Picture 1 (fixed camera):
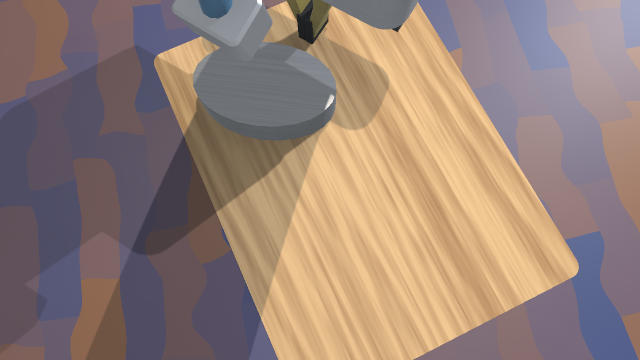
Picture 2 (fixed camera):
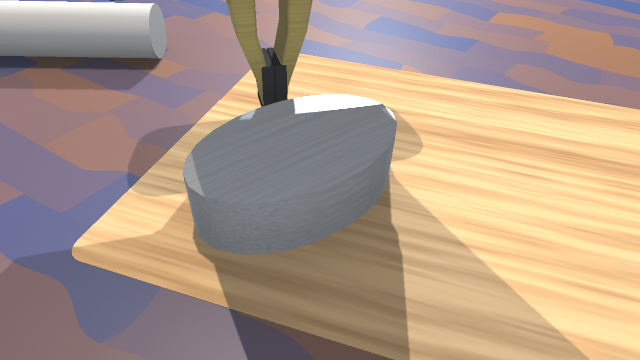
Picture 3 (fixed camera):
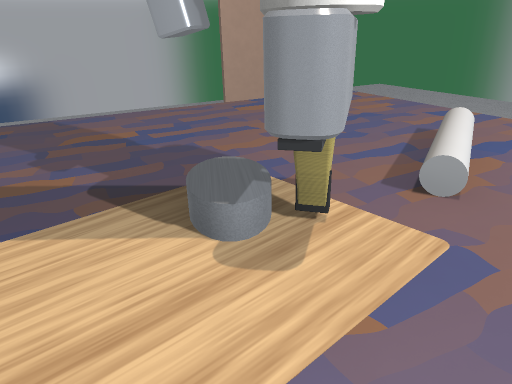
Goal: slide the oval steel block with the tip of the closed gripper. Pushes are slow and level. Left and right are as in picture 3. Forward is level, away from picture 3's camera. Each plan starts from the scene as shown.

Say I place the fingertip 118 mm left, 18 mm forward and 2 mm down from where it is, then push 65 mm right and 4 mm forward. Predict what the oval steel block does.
It slides, and turns clockwise by about 25° (seen from above).

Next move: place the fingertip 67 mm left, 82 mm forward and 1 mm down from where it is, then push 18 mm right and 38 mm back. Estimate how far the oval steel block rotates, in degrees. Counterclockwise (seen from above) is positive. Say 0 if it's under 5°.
-19

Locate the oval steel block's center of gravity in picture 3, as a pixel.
(229, 193)

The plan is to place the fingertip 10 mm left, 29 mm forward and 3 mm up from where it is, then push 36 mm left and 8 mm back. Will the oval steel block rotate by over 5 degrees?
No

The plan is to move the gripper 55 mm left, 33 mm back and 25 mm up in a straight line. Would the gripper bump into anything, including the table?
Yes.

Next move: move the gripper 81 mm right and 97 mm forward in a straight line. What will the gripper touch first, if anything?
Nothing

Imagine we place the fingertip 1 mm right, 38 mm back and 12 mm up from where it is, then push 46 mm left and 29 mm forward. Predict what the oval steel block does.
It slides, and turns clockwise by about 10° (seen from above).

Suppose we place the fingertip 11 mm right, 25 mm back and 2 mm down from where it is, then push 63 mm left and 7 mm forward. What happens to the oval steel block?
It slides, and turns clockwise by about 20° (seen from above).

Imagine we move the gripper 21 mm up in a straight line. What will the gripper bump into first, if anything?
Nothing

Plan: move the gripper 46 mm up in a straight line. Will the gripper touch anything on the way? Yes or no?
No

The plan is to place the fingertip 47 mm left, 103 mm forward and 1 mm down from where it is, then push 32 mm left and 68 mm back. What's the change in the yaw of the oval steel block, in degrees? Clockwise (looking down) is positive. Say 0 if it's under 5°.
-21

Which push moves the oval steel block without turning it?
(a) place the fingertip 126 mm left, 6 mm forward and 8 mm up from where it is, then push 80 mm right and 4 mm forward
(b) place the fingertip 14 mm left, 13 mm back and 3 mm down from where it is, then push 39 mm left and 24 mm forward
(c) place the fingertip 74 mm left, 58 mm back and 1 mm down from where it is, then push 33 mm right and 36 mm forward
(b)

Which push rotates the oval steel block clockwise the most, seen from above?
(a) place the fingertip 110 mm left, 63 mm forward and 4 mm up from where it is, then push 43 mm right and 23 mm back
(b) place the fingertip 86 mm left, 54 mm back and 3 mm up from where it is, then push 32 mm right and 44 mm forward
(a)
